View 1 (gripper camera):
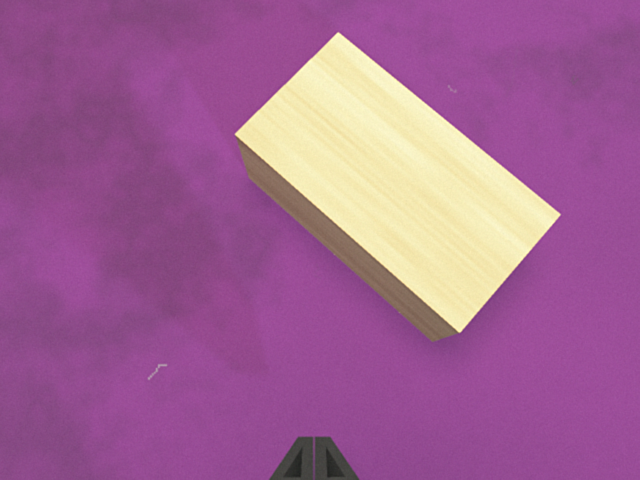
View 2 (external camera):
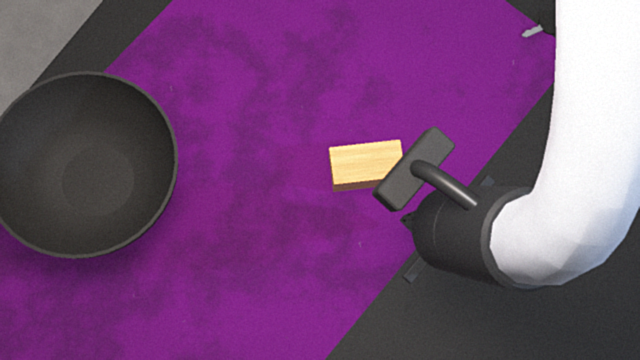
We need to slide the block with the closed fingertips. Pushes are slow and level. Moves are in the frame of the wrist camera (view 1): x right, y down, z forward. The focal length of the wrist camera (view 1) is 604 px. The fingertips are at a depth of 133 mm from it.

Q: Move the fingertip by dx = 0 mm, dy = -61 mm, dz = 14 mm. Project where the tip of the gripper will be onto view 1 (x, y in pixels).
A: (316, 186)

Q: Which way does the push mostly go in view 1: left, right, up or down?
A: up

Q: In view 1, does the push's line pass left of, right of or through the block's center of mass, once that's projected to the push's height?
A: Left of it

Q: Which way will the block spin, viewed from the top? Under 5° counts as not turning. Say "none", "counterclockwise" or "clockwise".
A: clockwise

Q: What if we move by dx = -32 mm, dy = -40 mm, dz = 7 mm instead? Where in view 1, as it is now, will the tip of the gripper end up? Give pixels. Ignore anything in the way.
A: (174, 276)
